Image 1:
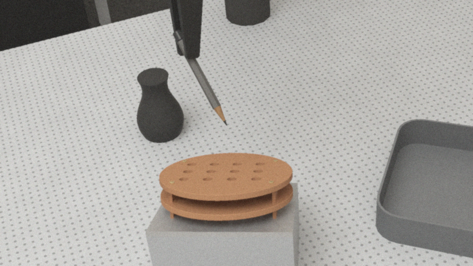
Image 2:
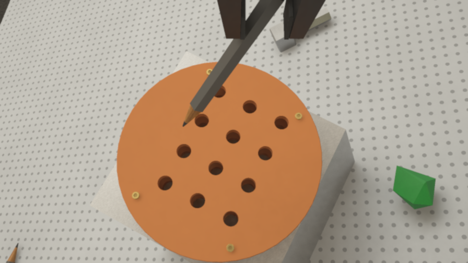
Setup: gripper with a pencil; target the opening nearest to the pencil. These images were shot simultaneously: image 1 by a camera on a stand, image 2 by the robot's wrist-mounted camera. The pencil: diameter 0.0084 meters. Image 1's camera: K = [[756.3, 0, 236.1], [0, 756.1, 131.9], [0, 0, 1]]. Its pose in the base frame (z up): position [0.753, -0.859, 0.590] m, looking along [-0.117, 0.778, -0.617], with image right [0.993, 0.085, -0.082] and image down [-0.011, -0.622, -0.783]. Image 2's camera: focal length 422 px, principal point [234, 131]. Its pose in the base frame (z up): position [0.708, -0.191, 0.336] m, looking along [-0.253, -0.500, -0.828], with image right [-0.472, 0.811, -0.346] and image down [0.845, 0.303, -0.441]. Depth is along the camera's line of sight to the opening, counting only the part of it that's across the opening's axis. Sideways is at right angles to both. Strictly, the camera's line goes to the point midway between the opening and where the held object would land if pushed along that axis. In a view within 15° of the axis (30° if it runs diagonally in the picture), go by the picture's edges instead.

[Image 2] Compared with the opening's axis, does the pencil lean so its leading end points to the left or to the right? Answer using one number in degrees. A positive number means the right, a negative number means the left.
-32

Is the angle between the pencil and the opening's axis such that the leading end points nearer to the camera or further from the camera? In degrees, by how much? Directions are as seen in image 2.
Nearer, 5 degrees

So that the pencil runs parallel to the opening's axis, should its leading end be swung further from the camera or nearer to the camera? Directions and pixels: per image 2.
Further

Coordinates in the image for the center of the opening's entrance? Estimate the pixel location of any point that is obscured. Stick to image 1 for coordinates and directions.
[231, 179]

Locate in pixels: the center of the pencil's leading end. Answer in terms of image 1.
[226, 125]

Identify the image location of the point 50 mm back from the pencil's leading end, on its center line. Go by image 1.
[201, 77]

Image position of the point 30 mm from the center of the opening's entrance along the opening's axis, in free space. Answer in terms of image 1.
[230, 147]

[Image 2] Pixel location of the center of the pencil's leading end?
[183, 126]

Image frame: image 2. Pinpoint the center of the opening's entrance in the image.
[183, 151]

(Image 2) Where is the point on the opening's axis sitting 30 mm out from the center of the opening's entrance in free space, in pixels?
[177, 137]

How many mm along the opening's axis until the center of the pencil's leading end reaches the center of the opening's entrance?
50.1 mm

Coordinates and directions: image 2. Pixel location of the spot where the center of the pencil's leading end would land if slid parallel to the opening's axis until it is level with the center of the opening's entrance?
[192, 150]

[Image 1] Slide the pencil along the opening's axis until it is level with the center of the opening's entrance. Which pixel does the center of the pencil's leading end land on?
[229, 177]
